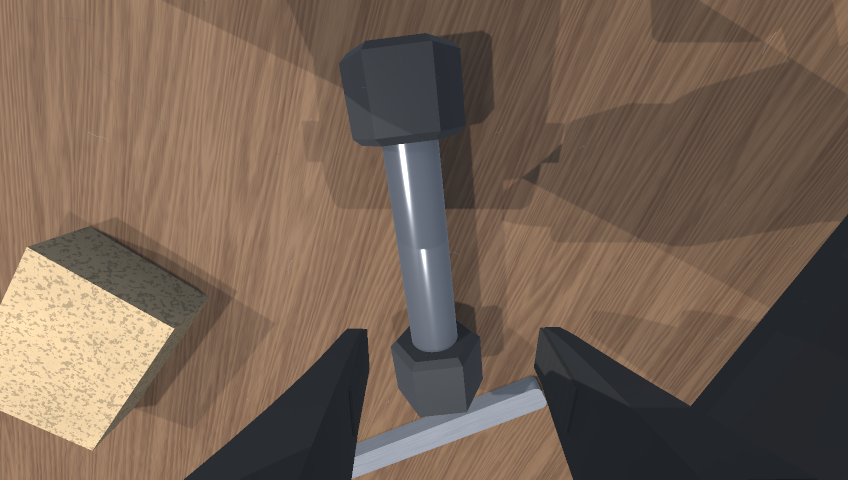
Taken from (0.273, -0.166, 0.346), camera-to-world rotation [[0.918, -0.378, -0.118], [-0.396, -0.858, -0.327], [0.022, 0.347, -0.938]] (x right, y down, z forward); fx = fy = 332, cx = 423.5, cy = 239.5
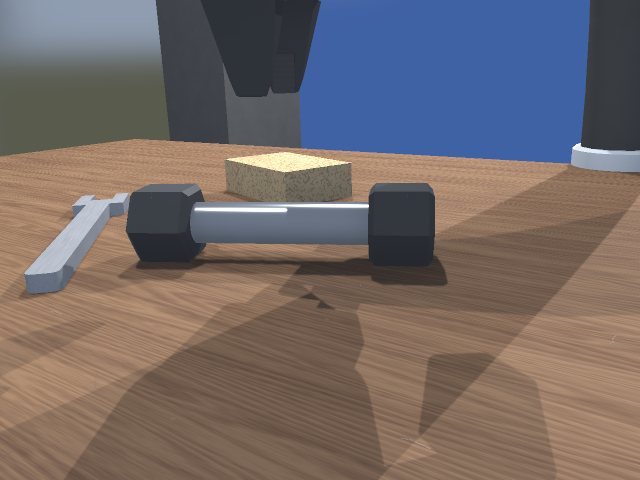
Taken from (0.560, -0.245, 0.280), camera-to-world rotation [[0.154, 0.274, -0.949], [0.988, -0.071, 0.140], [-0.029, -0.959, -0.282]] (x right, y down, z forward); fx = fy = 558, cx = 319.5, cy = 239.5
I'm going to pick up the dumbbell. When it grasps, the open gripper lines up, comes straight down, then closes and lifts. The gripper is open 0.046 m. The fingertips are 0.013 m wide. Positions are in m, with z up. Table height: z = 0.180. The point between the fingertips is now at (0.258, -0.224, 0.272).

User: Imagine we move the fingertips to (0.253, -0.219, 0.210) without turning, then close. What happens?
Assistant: It slips out of the fingers as they lift.

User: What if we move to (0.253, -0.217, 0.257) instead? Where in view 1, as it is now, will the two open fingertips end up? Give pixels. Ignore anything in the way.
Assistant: (350, 305) and (498, 305)

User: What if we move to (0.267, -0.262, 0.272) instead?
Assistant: (450, 432) and (599, 430)
